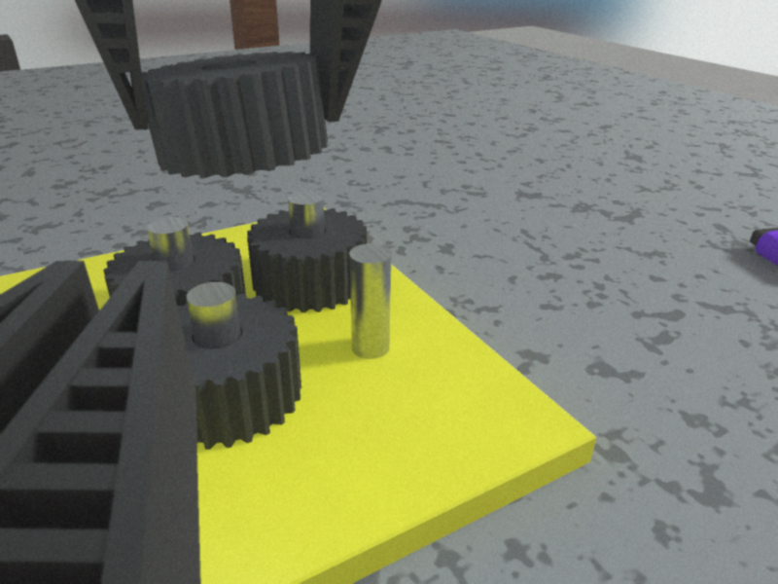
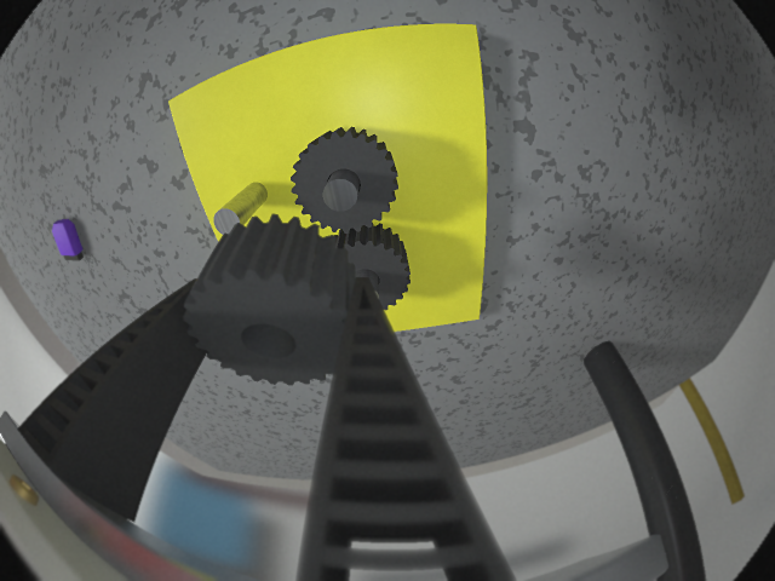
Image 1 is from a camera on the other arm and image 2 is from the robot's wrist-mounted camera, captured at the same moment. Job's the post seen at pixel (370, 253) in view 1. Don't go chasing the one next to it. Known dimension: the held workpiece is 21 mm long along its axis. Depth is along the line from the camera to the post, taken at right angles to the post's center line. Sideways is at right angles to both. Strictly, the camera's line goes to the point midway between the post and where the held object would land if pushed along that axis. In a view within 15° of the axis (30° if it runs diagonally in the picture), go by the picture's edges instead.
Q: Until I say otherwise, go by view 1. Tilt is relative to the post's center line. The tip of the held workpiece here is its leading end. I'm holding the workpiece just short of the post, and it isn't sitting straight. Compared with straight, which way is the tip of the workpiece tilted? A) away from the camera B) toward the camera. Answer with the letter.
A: B

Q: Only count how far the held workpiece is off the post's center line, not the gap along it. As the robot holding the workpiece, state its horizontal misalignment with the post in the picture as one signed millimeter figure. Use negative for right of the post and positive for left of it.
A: +32 mm

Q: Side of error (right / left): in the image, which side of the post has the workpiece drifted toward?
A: Left

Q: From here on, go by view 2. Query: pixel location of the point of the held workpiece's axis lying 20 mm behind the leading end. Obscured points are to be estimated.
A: [269, 338]

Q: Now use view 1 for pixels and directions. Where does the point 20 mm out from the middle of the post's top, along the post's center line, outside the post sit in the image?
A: [370, 188]

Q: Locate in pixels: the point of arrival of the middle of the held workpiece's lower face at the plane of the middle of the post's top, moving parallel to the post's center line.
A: [256, 261]

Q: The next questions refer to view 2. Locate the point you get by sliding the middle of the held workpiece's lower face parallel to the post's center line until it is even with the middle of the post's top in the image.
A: [304, 230]

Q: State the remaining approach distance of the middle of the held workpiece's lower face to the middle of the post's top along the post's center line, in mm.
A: 32 mm

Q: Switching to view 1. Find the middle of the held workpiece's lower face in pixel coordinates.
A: [245, 151]

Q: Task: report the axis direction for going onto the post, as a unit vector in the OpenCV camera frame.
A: [-0.02, 0.85, 0.52]

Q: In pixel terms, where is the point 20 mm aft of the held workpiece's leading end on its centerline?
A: [229, 69]

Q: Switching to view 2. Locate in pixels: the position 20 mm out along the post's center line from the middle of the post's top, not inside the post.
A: [202, 248]

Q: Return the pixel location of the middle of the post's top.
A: [226, 222]

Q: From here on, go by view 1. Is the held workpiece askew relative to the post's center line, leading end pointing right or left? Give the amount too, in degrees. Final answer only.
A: right, 5°

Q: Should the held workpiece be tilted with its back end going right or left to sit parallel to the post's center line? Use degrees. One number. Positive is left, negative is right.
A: -5

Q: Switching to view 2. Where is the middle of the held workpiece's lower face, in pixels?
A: [281, 281]
